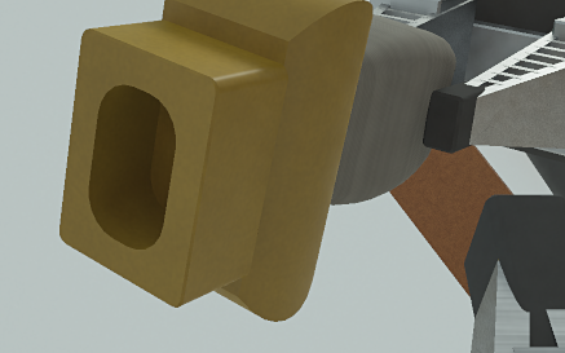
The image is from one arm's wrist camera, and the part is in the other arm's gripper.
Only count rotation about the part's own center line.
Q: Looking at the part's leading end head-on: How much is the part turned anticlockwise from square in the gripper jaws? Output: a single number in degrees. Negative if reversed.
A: -6
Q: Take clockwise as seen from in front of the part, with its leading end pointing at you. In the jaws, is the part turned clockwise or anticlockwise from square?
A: Clockwise
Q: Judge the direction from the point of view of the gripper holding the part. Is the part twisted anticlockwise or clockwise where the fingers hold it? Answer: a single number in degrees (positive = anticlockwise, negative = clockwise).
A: 6
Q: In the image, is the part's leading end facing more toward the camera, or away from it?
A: Toward
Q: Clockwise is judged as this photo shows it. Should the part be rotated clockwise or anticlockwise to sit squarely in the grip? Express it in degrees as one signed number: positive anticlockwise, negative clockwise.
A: 6
